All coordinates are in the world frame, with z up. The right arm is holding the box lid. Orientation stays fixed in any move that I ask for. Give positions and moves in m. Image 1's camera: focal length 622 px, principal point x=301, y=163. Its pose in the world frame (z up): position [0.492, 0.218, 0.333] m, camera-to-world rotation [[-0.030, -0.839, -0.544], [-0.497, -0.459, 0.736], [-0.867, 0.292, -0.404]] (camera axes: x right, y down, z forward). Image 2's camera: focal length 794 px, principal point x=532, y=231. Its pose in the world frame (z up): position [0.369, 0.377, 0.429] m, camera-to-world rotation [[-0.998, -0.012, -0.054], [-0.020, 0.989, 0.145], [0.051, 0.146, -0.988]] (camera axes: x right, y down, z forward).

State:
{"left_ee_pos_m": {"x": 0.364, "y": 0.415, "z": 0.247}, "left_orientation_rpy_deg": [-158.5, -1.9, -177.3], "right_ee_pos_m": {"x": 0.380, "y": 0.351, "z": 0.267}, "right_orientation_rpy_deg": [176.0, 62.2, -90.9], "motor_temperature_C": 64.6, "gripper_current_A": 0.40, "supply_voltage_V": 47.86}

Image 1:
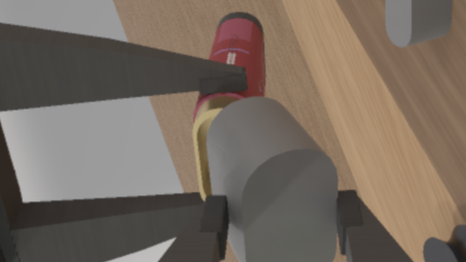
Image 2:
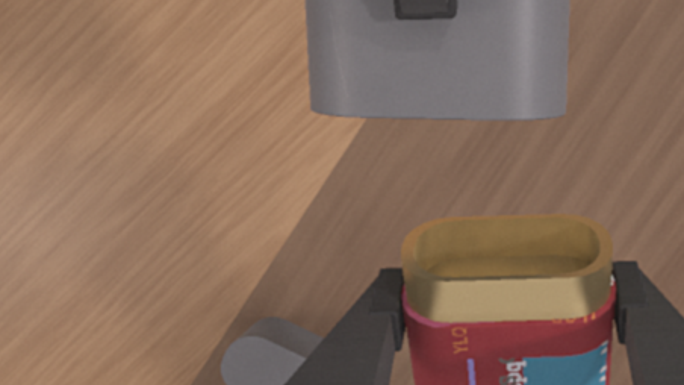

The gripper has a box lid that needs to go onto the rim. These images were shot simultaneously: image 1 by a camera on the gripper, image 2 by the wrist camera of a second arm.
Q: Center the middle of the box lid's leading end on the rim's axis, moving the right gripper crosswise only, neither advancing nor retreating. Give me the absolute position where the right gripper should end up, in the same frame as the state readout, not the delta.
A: {"x": 0.367, "y": 0.356, "z": 0.278}
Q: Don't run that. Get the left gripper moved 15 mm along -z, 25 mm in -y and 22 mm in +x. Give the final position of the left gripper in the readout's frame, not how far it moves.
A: {"x": 0.386, "y": 0.390, "z": 0.232}
